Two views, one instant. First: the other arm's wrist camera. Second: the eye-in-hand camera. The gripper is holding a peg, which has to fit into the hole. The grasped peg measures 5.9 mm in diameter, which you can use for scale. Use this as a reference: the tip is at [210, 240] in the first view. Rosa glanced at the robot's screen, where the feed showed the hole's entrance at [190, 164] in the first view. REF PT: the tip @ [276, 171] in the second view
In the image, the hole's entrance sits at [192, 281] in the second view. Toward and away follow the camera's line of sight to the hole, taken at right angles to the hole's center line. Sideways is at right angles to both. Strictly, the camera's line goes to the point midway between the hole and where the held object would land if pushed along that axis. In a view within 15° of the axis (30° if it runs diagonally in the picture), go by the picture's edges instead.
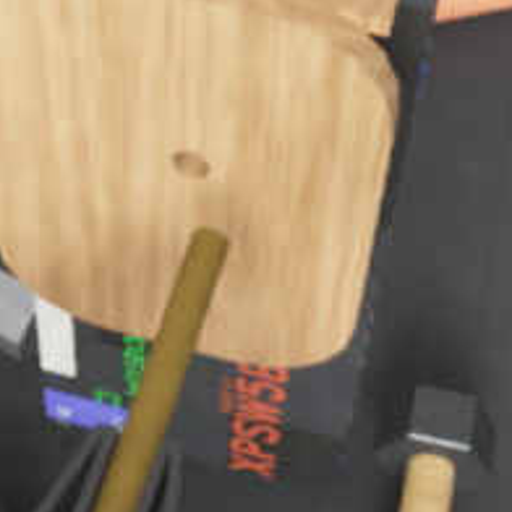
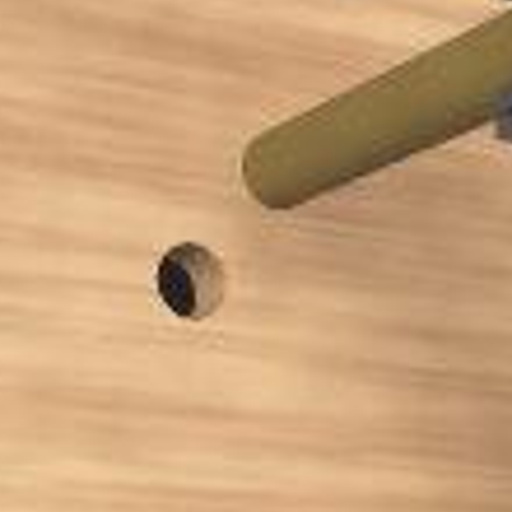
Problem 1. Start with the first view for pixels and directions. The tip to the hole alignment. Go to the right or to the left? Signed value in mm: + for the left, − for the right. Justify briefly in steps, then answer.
Tip at [210, 240], hole at [190, 164]
Gap along the axis ≈ 11.8 mm
Pushed straight in, it lands at [231, 180]
Its miss has a component of 43.7 px to the right
Scale that way ≈ 6.47 px/mm
Offset = 43.7 / 6.47 = 6.8 mm
Answer: 6.8

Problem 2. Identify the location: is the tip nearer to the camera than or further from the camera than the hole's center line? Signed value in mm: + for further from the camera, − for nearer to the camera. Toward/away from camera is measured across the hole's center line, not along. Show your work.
The first view: tip at [210, 240], hole at [190, 164]
The second view: tip at [276, 171], hole at [192, 281]
Let g be the gap along the axis, d the offset away from the first view's camera, and s the offset to the right in the first view
s ≈ 6.8 mm
In the first view it looks 9.5 mm out along the axis: 0.8 g + 0.6 d - 0.01 s = 9.5
In the second view it looks -5.3 mm across the axis (down is positive): 0.58 d - 0.81 s = -5.3
Solving: g = 11.7 mm, d = 0.4 mm
Answer: 0.4

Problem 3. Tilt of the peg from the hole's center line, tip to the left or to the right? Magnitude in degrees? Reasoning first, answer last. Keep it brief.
Tip at [210, 240]
30 mm back along its center line: [151, 410]
If it were straight, that would be at [151, 410]
The difference has a component of 0.0 px to the left
At about 7.29 px/mm, that's 0.0 / 7.29 = 0.0 mm
Its rear end leans asin(0.0 / 30) = 0° that way
Answer: 0 deg
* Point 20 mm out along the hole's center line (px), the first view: [152, 267]
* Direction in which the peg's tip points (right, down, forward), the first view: [0.26, -0.73, 0.63]
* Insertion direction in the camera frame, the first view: [0.26, -0.73, 0.63]
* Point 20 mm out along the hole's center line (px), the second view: [308, 235]
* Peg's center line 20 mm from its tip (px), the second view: [410, 109]
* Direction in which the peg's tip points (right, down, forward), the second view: [-0.48, -0.02, 0.87]
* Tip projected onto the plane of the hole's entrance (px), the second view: [209, 202]
